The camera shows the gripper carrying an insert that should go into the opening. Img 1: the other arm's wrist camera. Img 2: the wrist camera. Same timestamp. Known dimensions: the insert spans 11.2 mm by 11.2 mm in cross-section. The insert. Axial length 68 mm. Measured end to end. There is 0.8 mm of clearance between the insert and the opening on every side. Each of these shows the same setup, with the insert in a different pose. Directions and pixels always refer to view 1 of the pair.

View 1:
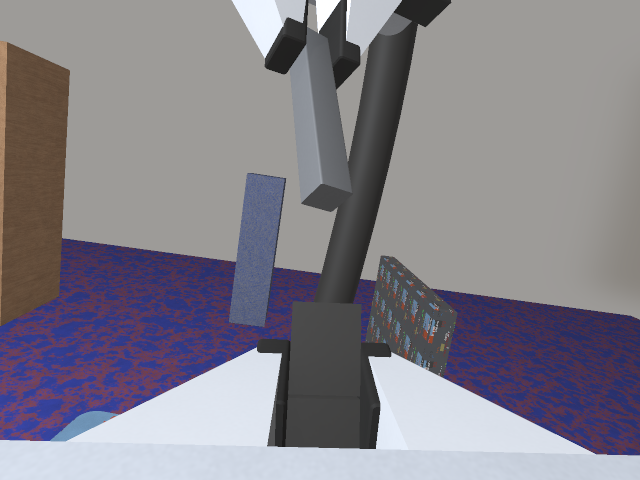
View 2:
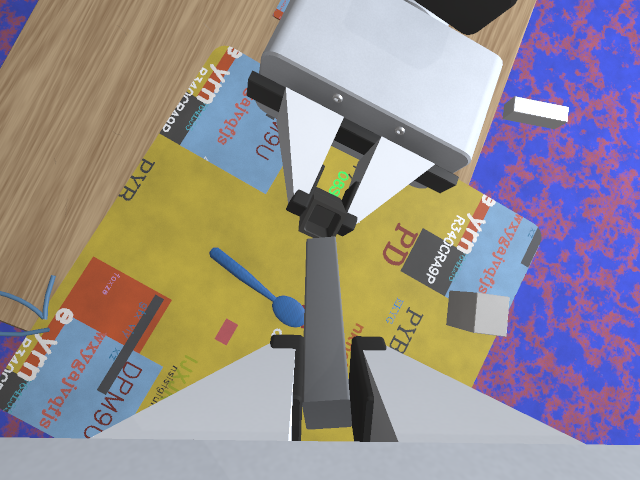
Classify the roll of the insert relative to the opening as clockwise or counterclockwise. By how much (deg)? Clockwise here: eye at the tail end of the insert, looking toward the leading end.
31 degrees counterclockwise
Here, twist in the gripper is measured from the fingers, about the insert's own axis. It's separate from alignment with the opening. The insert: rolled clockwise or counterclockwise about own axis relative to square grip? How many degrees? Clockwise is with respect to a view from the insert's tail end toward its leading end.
8 degrees counterclockwise
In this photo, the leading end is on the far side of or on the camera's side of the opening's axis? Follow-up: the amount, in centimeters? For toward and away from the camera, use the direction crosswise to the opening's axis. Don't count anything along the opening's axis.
0.32 cm to the far side
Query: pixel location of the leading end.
(326, 198)
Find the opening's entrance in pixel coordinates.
(325, 304)
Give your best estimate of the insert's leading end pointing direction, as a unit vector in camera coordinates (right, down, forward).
[0.09, 0.88, -0.46]

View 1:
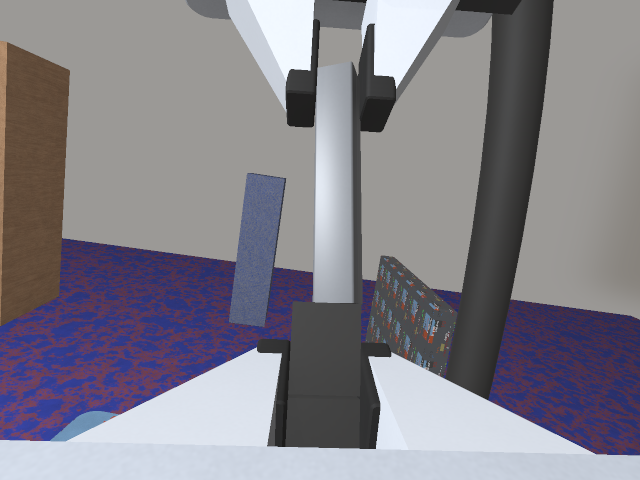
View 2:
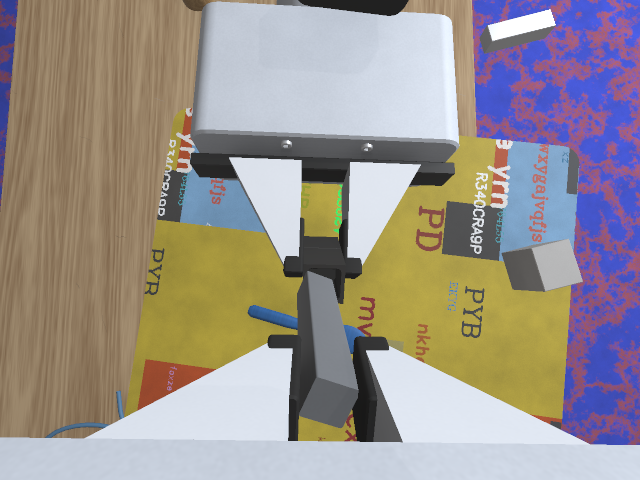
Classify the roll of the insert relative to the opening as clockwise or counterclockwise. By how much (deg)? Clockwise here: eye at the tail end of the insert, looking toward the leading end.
20 degrees clockwise
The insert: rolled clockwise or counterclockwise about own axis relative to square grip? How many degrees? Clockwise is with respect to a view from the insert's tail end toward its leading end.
20 degrees clockwise
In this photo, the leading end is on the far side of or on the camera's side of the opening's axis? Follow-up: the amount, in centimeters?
0.16 cm to the far side
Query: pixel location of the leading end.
(338, 303)
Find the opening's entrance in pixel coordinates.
(325, 304)
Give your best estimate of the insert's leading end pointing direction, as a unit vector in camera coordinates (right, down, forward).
[-0.01, 0.98, -0.21]

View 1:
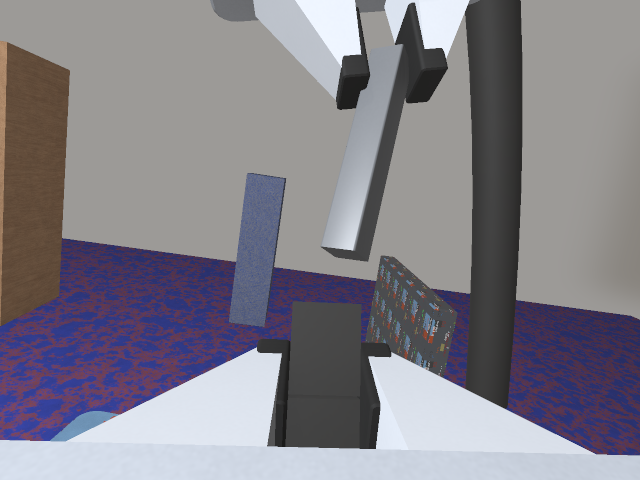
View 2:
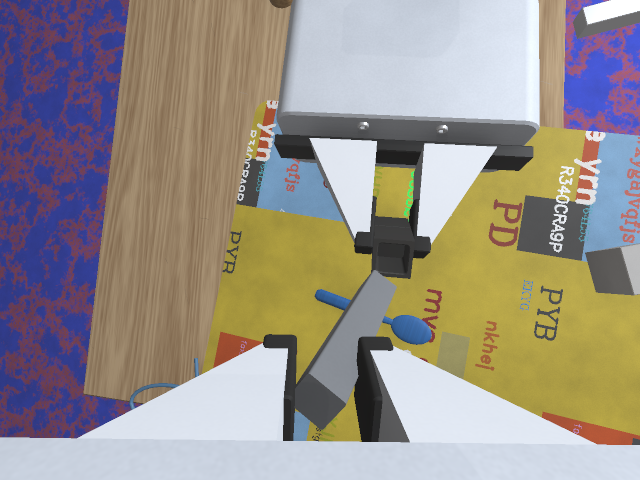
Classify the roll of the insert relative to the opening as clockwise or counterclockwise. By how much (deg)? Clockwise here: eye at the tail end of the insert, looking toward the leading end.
31 degrees clockwise
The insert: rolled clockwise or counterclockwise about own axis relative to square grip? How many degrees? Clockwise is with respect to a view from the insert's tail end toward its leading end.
30 degrees clockwise
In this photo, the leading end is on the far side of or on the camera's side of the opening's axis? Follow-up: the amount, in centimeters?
0.78 cm to the far side
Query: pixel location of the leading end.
(344, 254)
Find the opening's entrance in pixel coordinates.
(325, 304)
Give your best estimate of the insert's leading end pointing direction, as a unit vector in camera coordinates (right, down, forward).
[-0.24, 0.94, -0.23]

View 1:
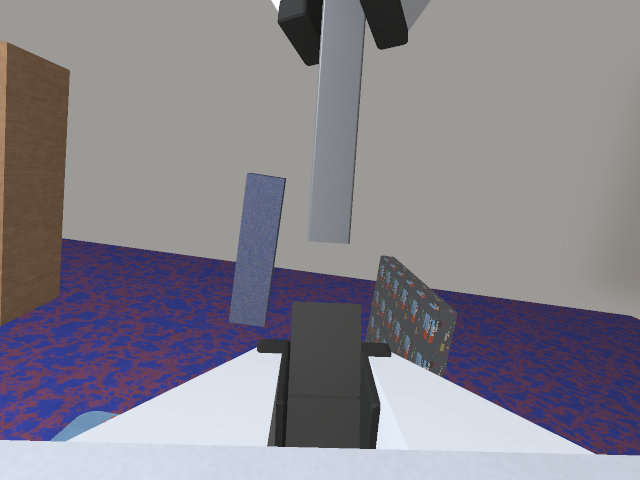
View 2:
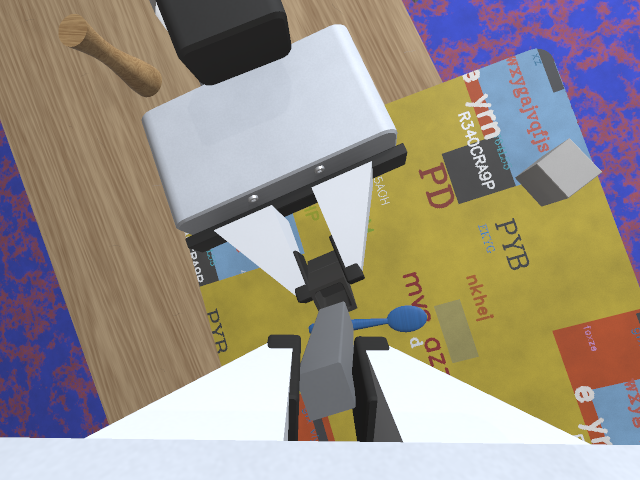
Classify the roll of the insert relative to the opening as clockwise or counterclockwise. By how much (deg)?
4 degrees clockwise
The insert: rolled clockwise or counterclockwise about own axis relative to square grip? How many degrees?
21 degrees counterclockwise
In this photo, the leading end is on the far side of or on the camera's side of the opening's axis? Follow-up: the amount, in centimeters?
0.02 cm to the far side
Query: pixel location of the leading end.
(328, 241)
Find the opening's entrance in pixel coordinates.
(325, 304)
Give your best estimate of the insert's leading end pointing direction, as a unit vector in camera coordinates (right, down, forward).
[-0.07, 1.00, 0.05]
